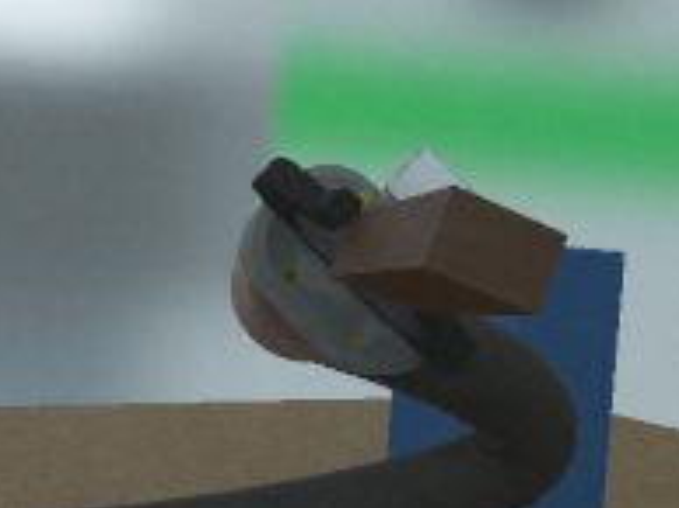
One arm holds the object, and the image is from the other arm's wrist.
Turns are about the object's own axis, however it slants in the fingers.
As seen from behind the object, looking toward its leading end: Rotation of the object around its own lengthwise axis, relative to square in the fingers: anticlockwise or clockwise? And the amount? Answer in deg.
Clockwise, 22°
